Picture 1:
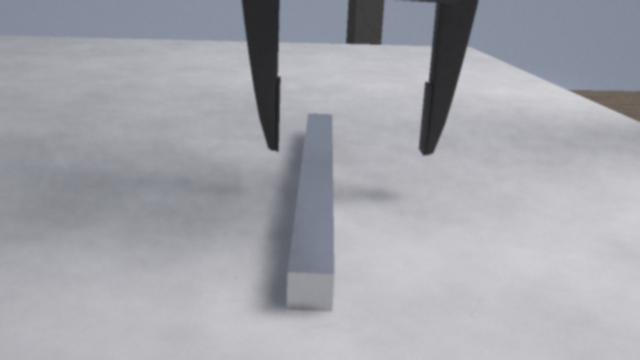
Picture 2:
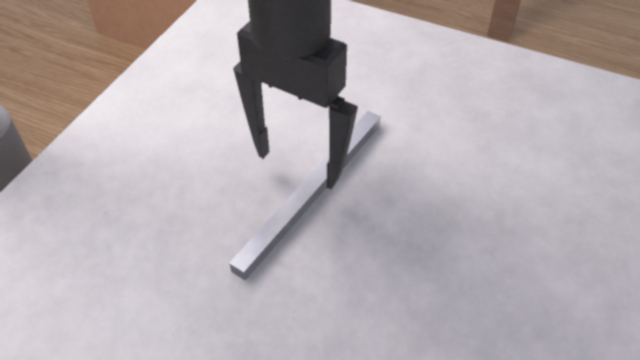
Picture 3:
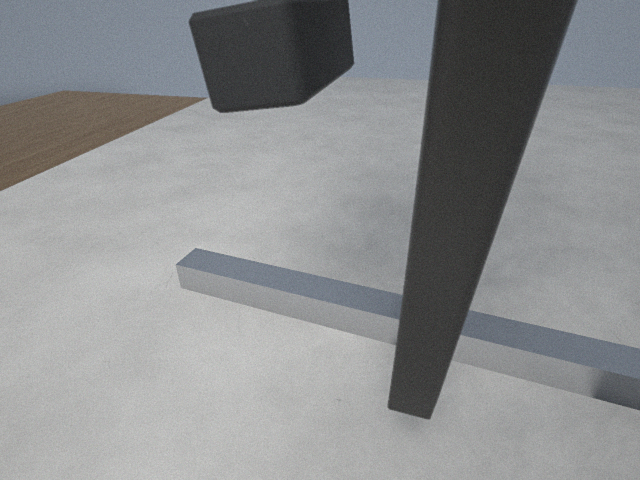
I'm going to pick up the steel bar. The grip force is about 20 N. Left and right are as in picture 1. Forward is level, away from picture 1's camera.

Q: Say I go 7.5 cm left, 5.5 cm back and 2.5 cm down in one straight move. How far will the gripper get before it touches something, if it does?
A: About 6.7 cm
